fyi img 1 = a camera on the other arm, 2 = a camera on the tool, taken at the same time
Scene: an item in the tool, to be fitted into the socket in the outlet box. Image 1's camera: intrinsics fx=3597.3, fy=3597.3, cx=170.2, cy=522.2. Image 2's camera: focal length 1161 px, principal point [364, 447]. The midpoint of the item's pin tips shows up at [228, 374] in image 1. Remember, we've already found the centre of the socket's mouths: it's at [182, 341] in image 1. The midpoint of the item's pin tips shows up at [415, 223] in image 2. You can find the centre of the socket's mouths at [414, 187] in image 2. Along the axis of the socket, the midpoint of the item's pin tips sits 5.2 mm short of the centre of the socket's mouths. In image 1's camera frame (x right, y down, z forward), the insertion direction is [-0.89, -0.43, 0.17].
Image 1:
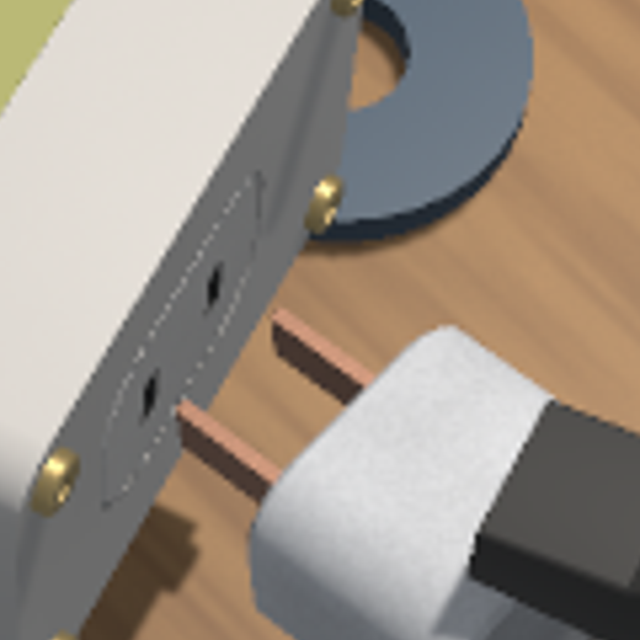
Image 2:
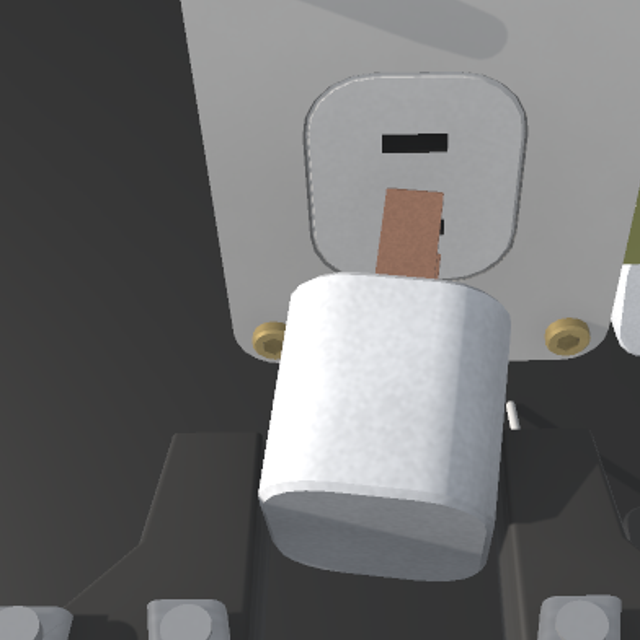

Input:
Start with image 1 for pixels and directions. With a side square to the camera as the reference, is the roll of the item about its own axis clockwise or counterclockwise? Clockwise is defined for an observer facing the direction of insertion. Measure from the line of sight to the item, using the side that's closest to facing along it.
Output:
Clockwise
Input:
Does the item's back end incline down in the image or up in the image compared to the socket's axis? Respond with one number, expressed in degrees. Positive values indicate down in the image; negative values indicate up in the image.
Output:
+10.3
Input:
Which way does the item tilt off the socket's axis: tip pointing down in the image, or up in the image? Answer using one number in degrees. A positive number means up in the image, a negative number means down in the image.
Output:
+10.3
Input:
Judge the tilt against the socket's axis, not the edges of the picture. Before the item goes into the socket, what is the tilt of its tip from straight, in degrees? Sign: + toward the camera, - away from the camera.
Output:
-13.2°
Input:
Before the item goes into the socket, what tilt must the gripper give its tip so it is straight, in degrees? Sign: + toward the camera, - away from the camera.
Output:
+13.2°
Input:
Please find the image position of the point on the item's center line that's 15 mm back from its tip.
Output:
[352, 466]
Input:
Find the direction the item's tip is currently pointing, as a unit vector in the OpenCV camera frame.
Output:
[-0.73, -0.57, 0.38]
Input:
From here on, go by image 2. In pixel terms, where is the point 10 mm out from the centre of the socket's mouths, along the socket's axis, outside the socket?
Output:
[416, 246]
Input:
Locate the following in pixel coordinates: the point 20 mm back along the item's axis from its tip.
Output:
[395, 379]
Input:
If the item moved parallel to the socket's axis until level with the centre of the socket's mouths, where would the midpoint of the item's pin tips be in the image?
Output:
[413, 193]
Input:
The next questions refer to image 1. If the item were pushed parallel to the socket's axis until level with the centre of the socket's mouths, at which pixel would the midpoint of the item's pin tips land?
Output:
[177, 349]
